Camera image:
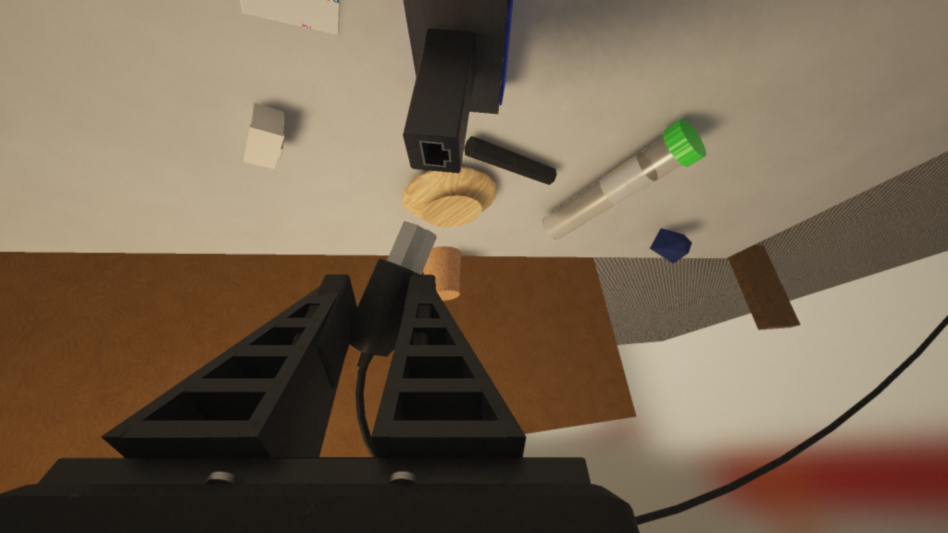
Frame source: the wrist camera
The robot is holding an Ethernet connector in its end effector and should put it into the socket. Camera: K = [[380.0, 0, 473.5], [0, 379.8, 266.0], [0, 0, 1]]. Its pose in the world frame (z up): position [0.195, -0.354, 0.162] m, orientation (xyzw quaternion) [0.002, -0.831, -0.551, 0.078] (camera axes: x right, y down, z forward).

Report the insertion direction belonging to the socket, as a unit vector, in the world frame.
[-0.24, -0.02, -0.97]
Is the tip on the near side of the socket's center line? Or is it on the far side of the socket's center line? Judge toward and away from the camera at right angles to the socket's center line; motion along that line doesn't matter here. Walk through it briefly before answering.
Tip at [421, 228], socket at [433, 154]
Gap along the axis ≈ 29.5 mm
Pushed straight in, it lands at [433, 160]
Its miss has a component of 5.6 px to the far side
Scale that way ≈ 1.67 px/mm
Offset = 5.6 / 1.67 = 3.4 mm
Answer: Far side
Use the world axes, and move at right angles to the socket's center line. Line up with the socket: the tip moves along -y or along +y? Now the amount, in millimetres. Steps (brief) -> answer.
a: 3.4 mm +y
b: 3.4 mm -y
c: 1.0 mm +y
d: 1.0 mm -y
Move right ≈ -0.7 mm, along [-0.96, 0.13, 0.23]
Move to the far side ≈ -3.3 mm, along [0.12, 0.99, -0.05]
y: -0.7 × 0.13 + -3.3 × 0.99 = -3.4 mm
Answer: b
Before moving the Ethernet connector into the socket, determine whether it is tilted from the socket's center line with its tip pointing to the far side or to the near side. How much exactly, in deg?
Near side, 19 degrees
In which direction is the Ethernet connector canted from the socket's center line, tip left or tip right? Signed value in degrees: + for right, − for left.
12
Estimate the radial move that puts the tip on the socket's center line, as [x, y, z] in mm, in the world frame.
[0.3, -3.4, 0.0]
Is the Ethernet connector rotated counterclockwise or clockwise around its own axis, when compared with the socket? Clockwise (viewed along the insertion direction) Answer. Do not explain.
Counterclockwise
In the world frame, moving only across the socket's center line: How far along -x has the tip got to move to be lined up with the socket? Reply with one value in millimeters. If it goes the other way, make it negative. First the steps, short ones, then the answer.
Move right ≈ -0.7 mm, along [-0.96, 0.13, 0.23]
Move to the far side ≈ -3.3 mm, along [0.12, 0.99, -0.05]
x: -0.7 × -0.96 + -3.3 × 0.12 = 0.3 mm
Answer: -0.3
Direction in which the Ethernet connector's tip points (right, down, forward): [0.38, -0.92, 0.10]
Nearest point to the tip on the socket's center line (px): [419, 224]
